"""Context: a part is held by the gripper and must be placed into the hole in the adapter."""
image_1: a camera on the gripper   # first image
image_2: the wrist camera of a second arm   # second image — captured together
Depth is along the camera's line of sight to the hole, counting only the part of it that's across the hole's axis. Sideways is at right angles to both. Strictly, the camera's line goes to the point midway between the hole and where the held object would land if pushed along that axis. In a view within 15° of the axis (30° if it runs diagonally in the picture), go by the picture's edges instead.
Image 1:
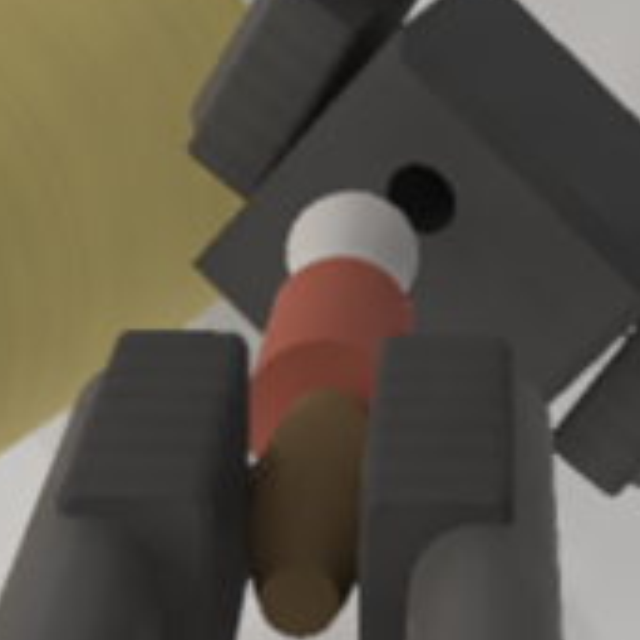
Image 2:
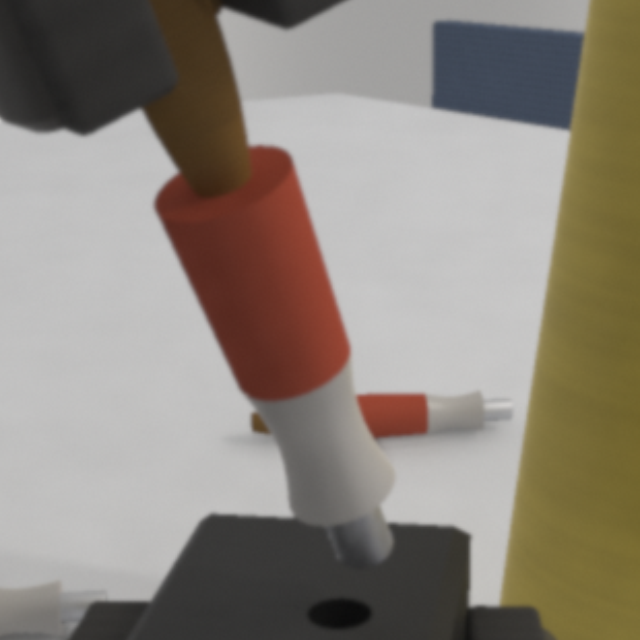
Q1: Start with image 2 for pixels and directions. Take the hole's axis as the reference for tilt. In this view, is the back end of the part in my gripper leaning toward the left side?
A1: Yes

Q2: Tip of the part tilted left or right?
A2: Right

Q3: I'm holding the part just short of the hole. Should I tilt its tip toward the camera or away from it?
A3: Toward the camera.

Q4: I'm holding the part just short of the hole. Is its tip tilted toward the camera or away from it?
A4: Away from the camera.

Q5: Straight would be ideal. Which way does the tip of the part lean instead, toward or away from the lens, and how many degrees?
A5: Away from the lens, 14.9°

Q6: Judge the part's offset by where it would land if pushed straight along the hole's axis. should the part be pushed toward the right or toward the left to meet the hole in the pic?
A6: toward the left

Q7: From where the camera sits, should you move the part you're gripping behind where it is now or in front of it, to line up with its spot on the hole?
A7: In front

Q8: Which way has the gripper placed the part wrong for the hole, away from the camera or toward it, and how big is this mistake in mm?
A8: Away from the camera, 1 mm.
